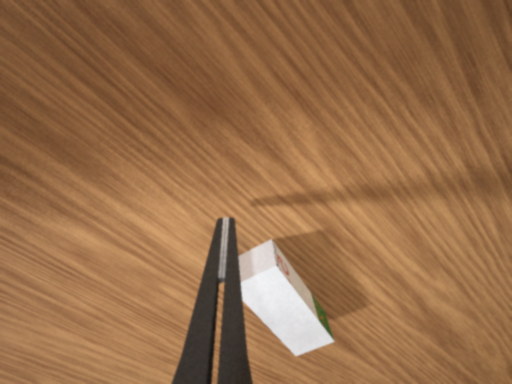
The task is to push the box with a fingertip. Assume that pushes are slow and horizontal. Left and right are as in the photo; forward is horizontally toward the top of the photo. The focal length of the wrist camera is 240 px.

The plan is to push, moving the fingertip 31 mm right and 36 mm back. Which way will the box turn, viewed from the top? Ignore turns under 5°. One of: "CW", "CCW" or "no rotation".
CW

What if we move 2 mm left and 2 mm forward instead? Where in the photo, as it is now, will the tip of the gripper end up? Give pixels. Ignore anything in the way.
(221, 216)

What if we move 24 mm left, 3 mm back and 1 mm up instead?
(178, 227)
